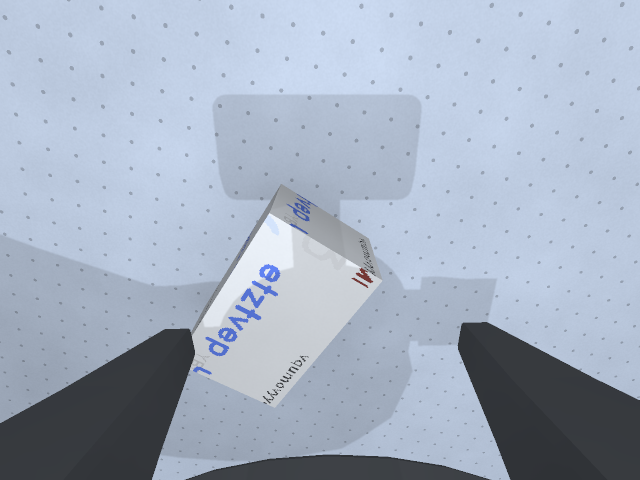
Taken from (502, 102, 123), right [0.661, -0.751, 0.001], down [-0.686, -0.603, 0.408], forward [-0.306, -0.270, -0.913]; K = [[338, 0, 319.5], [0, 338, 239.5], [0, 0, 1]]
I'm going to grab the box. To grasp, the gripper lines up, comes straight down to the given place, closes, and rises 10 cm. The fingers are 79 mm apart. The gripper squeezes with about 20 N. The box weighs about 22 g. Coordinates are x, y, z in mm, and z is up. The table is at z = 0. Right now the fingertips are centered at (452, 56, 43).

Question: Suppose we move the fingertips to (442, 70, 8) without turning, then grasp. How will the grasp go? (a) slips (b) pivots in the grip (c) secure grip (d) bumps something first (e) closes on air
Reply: c
